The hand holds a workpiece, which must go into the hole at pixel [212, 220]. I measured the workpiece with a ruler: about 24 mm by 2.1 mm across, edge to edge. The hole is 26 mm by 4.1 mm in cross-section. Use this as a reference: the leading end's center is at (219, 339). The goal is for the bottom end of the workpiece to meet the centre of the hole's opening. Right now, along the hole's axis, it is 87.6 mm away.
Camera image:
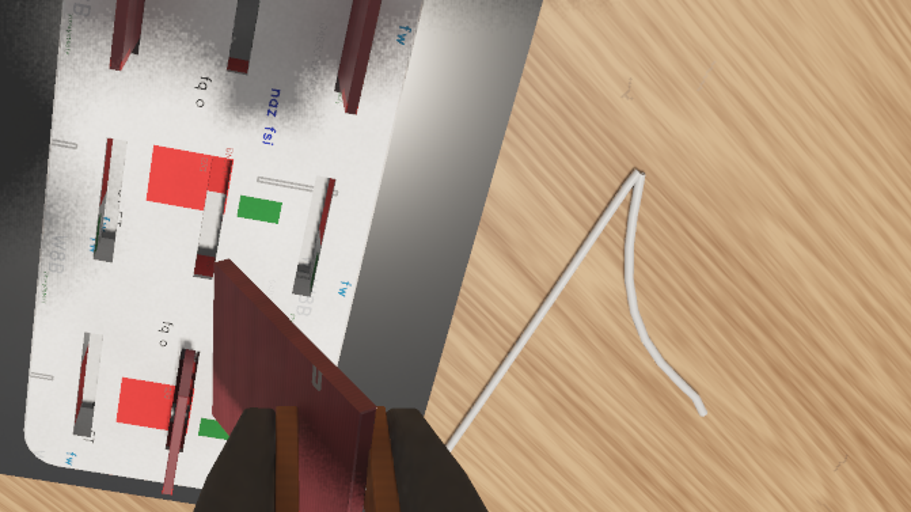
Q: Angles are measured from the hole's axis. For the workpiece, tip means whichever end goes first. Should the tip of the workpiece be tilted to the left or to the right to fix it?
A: The tip should be tilted to the right.
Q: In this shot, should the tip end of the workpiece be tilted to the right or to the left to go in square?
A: It should be tilted to the right.
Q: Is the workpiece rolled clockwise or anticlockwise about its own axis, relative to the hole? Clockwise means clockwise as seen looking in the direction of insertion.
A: Anticlockwise
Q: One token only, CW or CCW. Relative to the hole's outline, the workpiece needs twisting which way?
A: CW
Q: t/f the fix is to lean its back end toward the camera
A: true
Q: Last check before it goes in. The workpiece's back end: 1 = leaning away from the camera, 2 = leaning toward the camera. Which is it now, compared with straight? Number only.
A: 1
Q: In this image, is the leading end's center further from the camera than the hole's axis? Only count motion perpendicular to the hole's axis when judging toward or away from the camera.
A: No
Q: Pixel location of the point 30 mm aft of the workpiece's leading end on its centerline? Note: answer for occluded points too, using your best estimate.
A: (348, 484)
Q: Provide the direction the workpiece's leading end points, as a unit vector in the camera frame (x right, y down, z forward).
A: [-0.50, -0.56, 0.66]
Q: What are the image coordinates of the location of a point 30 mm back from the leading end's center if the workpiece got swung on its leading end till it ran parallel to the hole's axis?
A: (205, 465)
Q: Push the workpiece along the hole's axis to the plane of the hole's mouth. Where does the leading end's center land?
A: (241, 145)
